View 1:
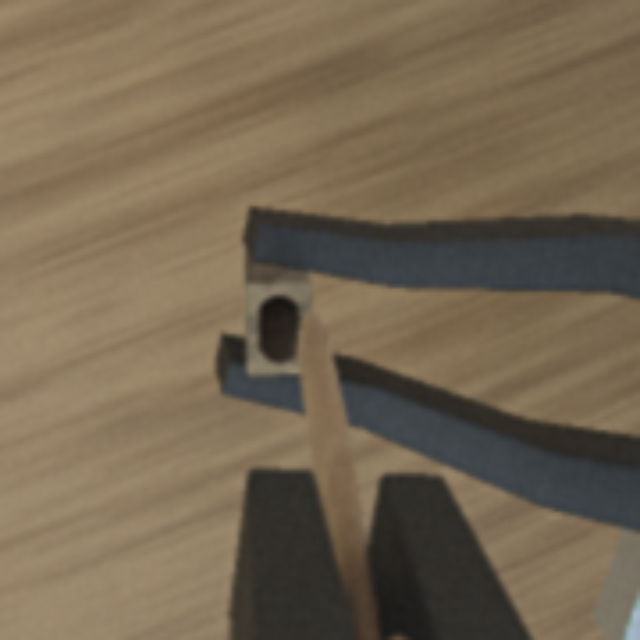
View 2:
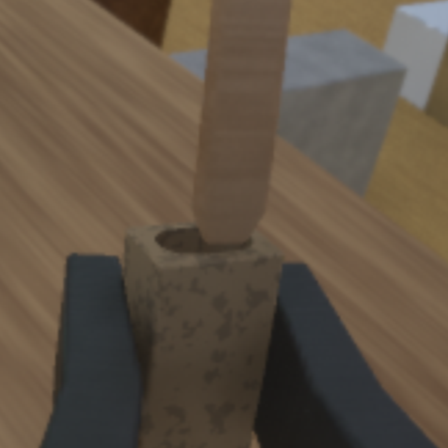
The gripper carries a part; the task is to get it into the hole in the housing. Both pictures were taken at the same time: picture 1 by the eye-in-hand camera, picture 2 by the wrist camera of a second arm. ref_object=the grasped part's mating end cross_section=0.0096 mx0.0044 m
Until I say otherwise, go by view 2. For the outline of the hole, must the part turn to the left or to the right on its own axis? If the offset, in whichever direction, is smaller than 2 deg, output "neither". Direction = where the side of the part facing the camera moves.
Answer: right
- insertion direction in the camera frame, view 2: [-0.06, 0.96, 0.27]

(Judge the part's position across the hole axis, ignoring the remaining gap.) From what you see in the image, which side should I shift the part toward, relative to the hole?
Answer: The left

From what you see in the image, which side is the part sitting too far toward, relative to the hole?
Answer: The right
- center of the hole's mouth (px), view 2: (204, 239)

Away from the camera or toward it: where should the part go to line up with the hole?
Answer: Away from it

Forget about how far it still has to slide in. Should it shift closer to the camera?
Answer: No
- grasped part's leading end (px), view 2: (225, 238)
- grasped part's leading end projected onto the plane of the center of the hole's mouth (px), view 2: (222, 257)
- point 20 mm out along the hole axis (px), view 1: (283, 362)
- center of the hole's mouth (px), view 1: (279, 329)
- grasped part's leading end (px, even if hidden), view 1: (309, 332)
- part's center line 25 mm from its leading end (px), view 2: (248, 41)
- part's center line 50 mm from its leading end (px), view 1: (327, 428)
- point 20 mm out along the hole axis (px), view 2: (221, 90)
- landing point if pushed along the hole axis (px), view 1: (309, 328)
